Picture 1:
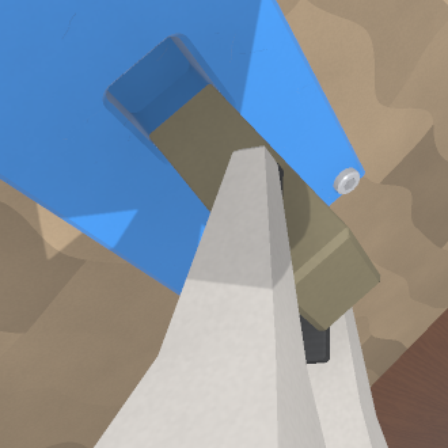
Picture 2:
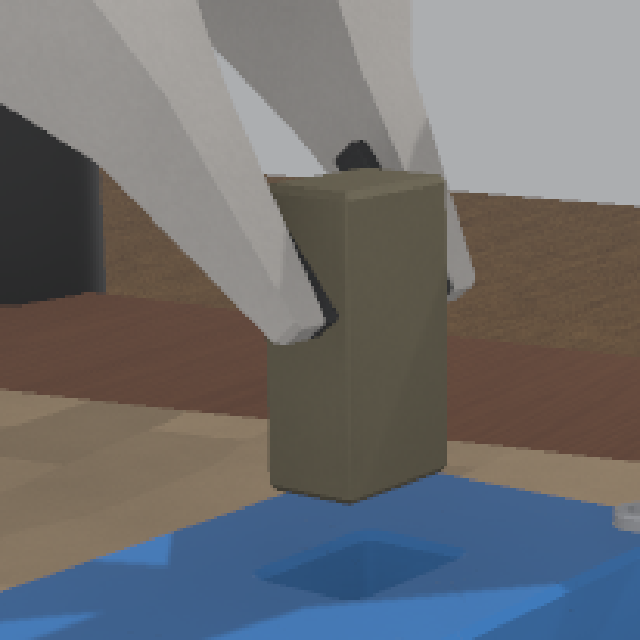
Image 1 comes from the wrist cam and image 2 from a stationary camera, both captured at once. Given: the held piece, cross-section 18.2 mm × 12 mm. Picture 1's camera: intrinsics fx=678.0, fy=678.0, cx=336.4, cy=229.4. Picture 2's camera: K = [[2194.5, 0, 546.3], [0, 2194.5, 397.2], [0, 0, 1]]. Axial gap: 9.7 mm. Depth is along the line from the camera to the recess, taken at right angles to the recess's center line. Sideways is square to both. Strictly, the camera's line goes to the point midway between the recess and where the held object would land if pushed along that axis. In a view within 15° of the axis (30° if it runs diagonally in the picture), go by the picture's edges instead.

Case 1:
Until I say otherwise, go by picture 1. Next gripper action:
It's lined up and straight, so slide it straight in.
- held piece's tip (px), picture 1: (204,138)
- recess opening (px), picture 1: (174,104)
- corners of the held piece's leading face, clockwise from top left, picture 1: (151,131), (206,85), (250,143), (203,184)
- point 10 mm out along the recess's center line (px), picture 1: (205,139)
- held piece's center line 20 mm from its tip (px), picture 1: (274,217)
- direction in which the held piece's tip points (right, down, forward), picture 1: [-0.60, -0.64, 0.49]
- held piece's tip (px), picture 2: (360,481)
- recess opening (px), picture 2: (361,562)
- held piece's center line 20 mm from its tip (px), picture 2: (357,309)
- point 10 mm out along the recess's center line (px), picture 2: (360,479)
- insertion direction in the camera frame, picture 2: [-0.01, 0.97, 0.24]
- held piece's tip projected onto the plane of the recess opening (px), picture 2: (361,562)
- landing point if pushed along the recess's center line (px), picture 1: (174,104)
